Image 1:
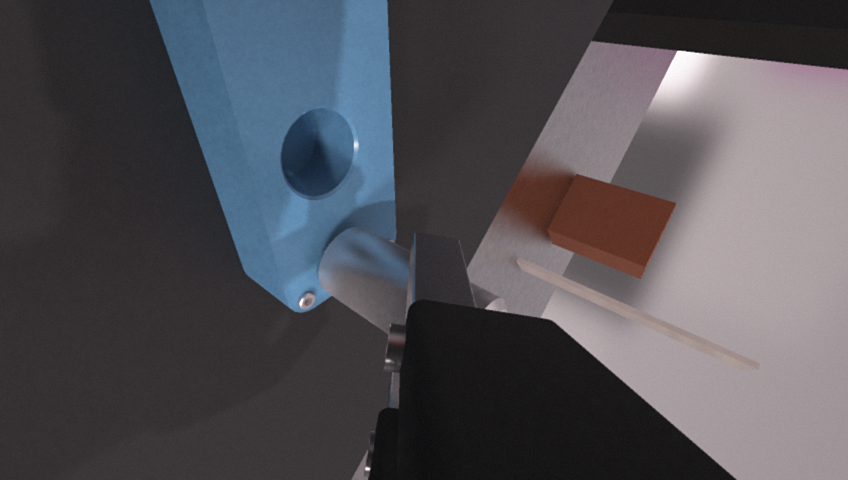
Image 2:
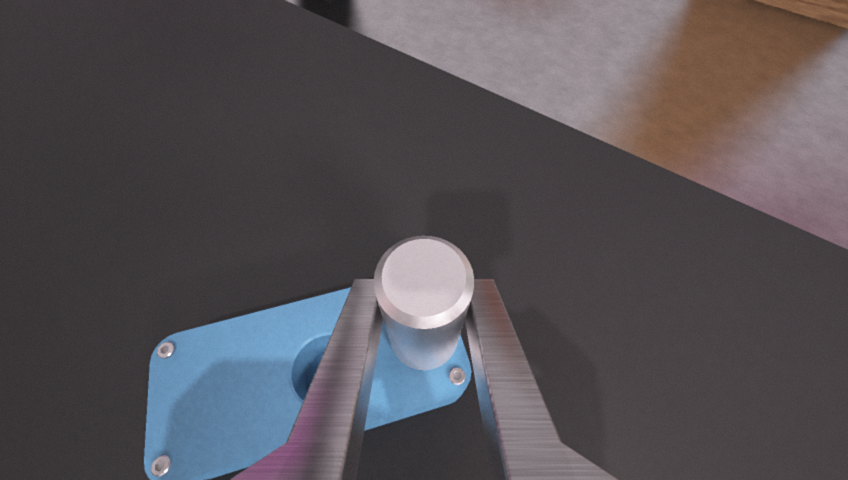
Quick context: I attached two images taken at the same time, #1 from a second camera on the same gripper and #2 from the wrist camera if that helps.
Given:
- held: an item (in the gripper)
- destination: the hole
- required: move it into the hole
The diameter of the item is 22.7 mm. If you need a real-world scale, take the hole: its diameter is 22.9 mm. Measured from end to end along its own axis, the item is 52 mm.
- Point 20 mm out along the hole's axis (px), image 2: [309, 355]
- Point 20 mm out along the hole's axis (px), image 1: [378, 177]
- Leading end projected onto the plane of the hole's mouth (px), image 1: [341, 256]
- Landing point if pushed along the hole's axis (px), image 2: [424, 337]
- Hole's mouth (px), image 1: [322, 154]
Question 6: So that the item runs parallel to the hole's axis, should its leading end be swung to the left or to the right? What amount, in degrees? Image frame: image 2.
0°
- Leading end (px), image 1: [344, 258]
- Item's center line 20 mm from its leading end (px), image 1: [392, 286]
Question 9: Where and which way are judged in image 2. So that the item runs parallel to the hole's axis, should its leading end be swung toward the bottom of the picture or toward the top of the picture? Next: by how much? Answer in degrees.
0°
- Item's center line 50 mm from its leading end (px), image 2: [423, 278]
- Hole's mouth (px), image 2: [325, 368]
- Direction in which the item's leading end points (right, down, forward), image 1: [-0.78, -0.38, 0.51]
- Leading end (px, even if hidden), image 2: [424, 336]
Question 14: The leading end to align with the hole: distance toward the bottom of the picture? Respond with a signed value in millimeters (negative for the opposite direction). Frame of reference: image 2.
10.3
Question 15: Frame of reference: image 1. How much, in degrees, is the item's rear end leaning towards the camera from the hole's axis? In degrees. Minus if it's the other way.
0
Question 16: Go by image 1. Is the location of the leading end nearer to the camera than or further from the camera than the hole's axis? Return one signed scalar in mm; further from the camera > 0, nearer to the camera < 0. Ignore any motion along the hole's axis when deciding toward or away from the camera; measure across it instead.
24.9
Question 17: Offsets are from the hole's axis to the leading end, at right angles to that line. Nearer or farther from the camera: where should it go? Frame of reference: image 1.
nearer
